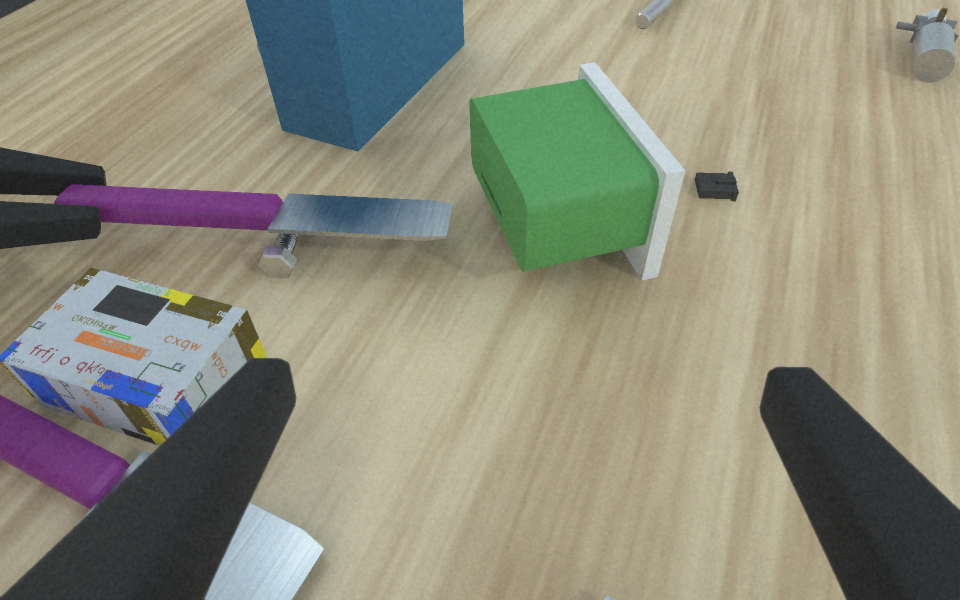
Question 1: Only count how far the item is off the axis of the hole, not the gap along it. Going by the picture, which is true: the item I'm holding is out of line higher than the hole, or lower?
lower
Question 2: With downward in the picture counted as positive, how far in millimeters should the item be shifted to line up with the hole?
-7.1 mm
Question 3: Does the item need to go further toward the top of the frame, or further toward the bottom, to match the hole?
Further toward the top
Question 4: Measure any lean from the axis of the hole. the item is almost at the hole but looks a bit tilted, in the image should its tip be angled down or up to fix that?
its tip should be angled up.
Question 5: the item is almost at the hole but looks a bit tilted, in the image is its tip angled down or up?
its tip is angled down.
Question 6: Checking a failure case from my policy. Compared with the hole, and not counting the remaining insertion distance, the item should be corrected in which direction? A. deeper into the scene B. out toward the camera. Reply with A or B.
A
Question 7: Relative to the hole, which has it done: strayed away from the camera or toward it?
toward
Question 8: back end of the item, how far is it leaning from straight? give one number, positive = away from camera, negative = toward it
+15°
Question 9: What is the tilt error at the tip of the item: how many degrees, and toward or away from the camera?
15° toward the camera
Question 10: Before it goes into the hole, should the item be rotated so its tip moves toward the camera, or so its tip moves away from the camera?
It should be rotated so its tip moves away from the camera.
